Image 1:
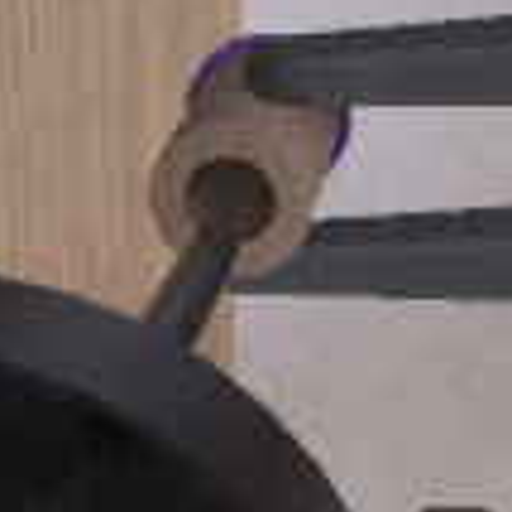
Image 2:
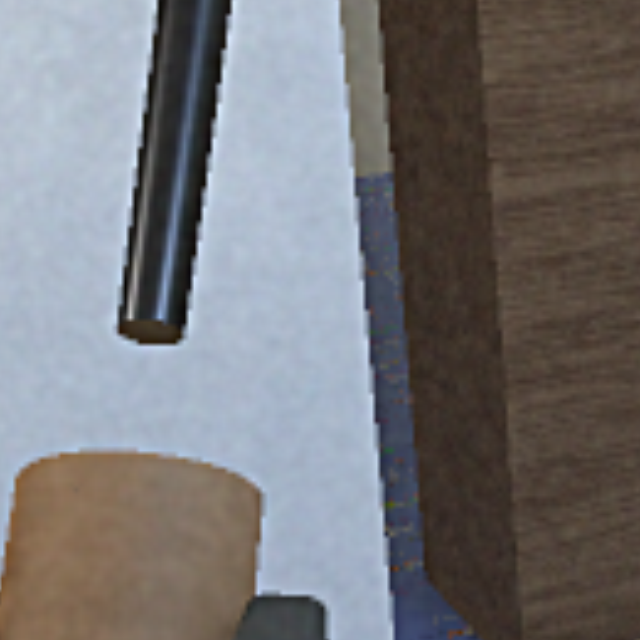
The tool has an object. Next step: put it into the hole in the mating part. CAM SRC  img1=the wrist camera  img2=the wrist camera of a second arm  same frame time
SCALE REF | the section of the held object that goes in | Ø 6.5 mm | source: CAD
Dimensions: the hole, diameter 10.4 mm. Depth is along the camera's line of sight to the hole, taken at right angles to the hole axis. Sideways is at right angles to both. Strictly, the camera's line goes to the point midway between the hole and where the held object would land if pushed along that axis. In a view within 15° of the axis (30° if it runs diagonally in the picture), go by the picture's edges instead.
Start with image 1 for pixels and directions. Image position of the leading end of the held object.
x=214, y=248
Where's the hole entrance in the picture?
x=229, y=201
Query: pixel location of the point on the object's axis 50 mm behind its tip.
x=81, y=484
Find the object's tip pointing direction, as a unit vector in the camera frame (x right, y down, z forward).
[0.07, -0.30, 0.95]
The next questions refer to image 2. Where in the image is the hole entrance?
x=141, y=485
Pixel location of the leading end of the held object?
x=150, y=332
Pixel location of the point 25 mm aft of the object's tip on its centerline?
x=187, y=57
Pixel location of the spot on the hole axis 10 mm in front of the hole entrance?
x=156, y=359
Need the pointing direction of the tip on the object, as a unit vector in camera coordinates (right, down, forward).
[-0.03, 0.89, -0.46]
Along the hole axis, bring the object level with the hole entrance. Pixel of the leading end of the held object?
x=131, y=483
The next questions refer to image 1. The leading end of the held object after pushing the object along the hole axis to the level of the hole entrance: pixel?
x=232, y=207
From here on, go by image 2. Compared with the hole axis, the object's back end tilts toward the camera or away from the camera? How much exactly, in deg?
Away, 2 degrees
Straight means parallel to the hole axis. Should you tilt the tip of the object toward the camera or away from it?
away
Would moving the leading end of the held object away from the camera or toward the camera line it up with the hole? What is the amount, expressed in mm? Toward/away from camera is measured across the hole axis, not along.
Away, 0.3 mm
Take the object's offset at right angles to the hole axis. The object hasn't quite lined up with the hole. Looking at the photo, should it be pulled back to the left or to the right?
It should be pulled back to the right.
